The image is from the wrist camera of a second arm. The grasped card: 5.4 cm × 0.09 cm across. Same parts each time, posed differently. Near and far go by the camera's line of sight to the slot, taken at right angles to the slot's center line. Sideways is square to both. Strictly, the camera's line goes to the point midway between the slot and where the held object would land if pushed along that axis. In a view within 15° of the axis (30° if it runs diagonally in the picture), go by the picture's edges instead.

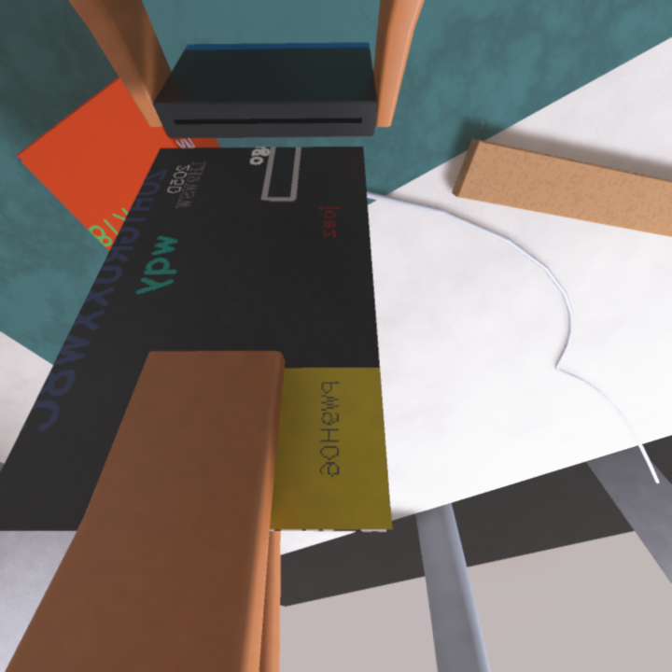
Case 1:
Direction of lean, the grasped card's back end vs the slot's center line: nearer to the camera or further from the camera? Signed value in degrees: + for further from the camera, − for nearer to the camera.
0
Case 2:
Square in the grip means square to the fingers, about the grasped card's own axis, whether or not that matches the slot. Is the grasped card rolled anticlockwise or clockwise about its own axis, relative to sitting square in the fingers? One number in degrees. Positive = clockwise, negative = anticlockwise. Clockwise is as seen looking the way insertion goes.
0
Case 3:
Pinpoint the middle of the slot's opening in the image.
[267, 121]

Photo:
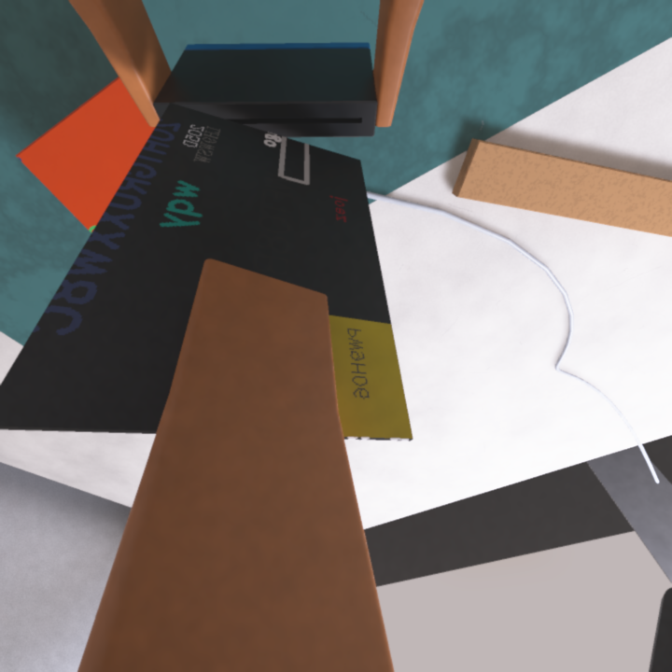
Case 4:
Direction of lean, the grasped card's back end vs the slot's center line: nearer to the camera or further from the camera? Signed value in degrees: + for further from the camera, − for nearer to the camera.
-5
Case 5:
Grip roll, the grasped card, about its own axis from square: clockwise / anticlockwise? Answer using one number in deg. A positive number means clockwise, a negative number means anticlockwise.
-11
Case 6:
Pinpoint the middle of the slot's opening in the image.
[267, 121]

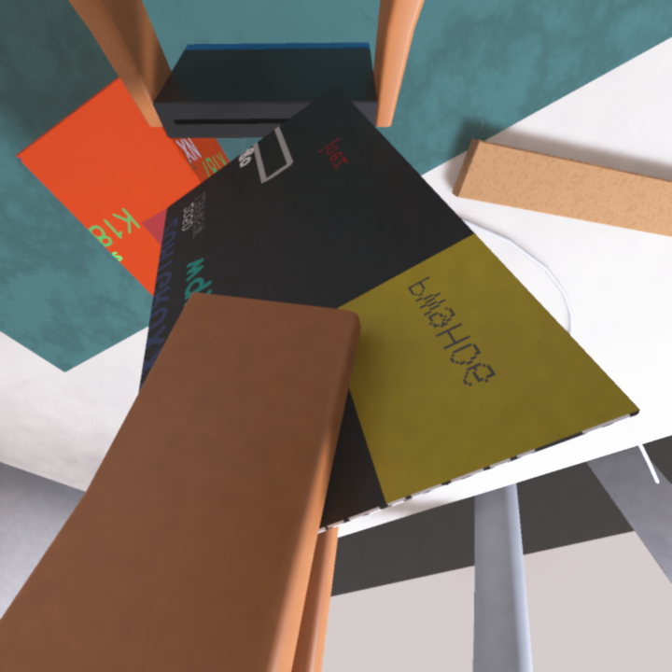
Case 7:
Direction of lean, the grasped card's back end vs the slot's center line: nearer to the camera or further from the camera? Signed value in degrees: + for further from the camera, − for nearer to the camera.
-14
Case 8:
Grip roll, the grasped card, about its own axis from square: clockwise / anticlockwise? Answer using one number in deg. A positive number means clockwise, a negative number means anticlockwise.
-13
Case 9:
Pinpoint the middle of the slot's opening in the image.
[267, 121]

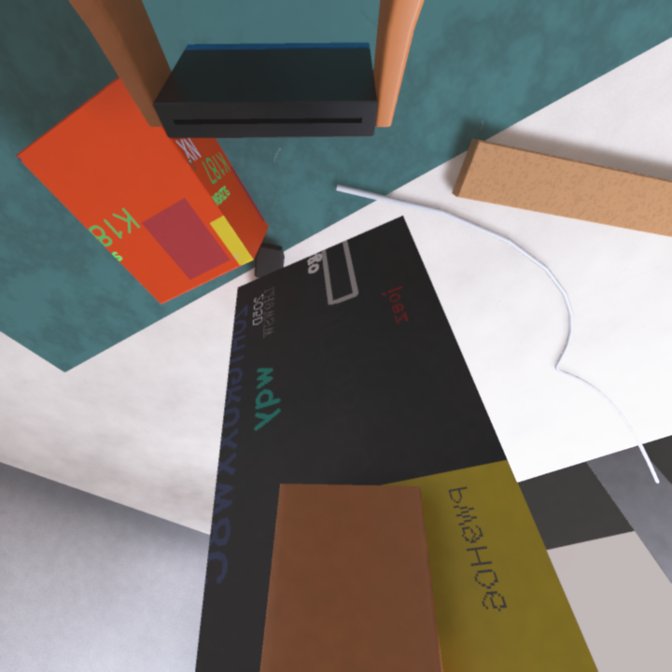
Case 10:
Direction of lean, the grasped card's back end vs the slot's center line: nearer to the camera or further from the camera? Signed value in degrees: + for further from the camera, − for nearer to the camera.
-8
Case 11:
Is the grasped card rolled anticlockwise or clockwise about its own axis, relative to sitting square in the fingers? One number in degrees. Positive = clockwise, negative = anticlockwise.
-22
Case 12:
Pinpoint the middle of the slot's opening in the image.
[267, 121]

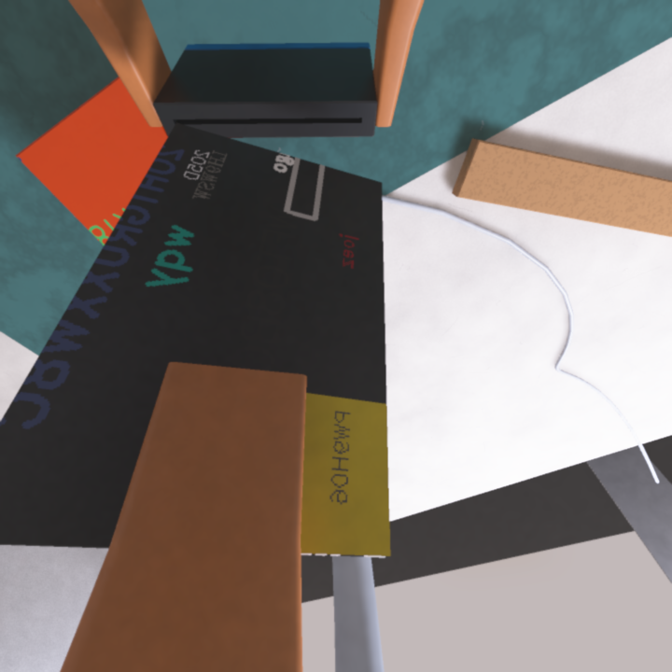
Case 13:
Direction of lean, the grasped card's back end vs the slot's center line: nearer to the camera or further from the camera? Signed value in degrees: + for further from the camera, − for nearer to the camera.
1
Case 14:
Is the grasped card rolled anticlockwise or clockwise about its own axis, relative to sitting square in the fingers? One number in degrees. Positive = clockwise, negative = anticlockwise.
0
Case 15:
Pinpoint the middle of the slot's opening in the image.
[267, 121]

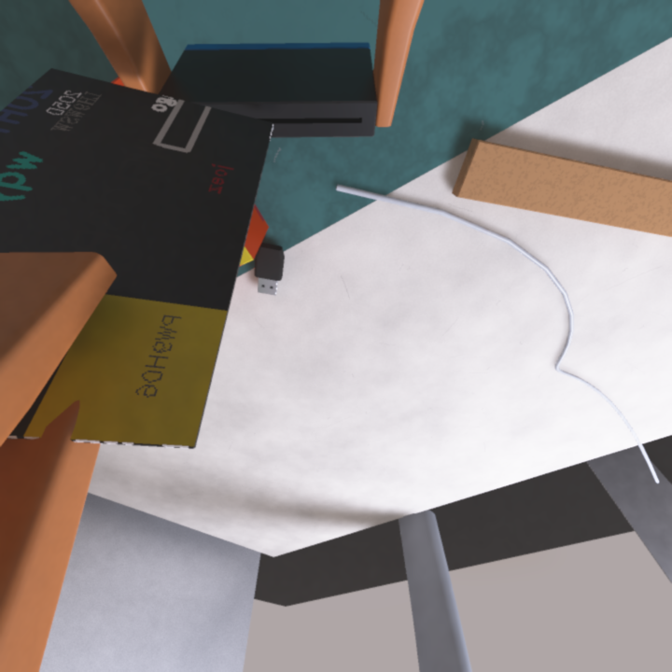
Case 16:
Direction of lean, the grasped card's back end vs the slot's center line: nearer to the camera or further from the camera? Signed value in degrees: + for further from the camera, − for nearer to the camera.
0
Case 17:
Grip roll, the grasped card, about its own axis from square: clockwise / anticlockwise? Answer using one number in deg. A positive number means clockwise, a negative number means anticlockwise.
13
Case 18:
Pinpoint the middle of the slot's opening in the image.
[267, 121]

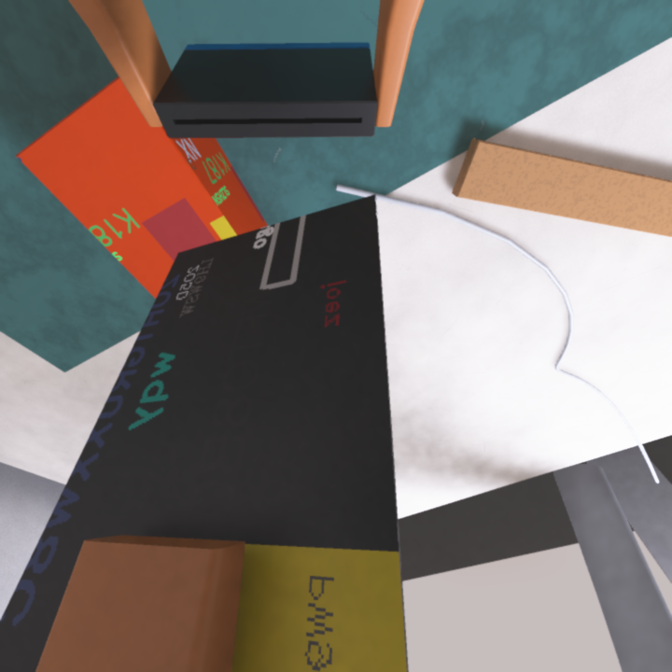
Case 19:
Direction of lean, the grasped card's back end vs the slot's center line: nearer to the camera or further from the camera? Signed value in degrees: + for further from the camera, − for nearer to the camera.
-4
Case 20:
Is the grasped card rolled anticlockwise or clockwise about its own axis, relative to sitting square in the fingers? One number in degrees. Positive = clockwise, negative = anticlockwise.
3
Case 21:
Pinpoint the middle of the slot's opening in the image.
[267, 121]

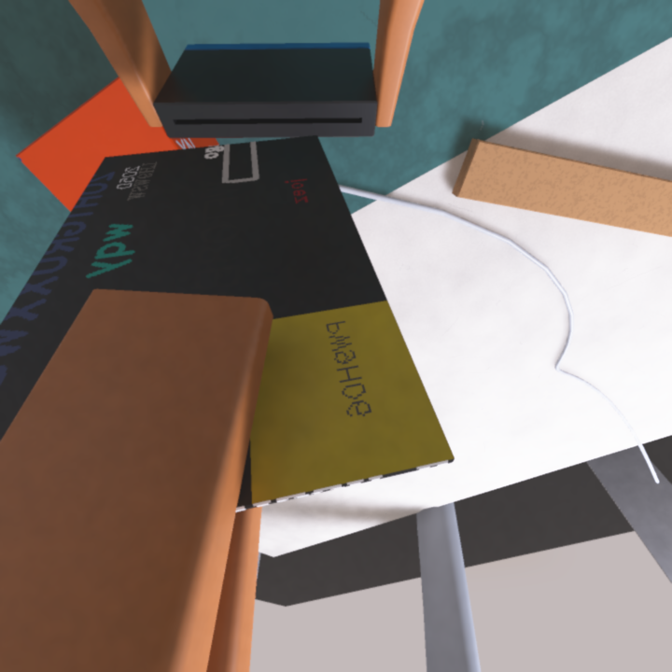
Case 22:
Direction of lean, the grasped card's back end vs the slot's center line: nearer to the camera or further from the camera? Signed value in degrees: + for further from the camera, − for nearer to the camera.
-13
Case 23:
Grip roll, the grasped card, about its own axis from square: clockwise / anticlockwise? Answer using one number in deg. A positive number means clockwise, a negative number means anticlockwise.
2
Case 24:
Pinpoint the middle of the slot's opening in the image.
[267, 121]
